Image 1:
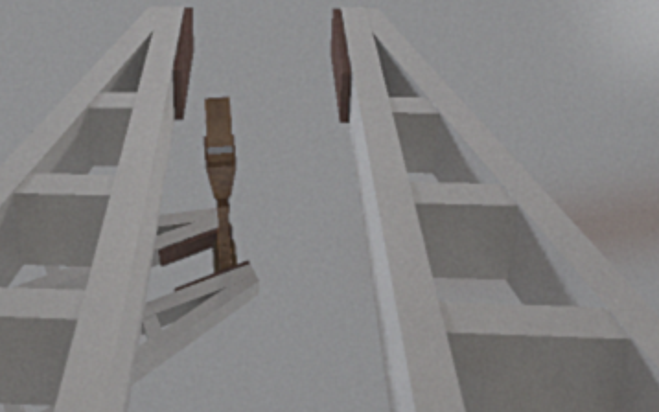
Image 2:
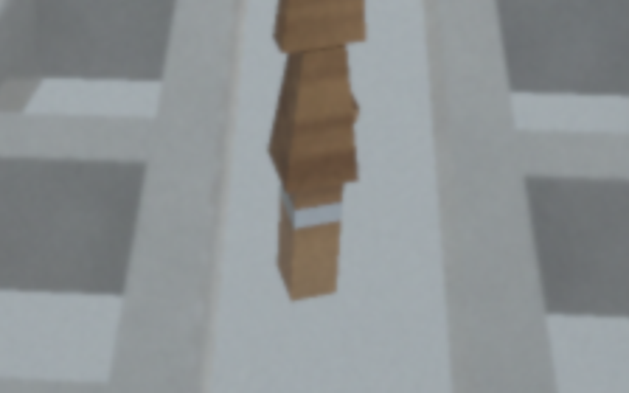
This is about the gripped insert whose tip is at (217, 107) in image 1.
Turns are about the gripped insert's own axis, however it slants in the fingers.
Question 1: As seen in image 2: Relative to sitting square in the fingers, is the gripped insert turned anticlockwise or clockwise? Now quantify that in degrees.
19.1 degrees anticlockwise
